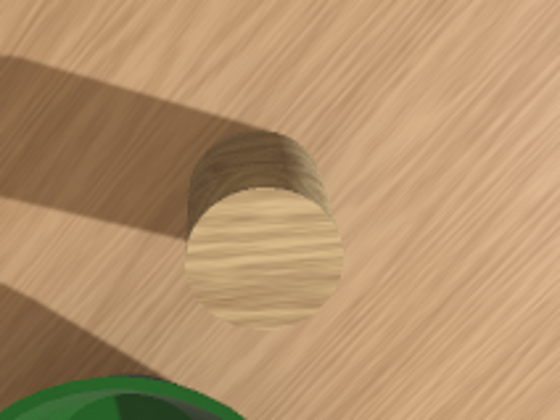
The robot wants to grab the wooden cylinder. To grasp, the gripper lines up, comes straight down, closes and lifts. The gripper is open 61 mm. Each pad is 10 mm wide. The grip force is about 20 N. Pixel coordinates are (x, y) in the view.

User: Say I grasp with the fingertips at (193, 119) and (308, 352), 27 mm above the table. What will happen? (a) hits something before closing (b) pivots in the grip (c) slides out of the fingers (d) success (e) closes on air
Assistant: d
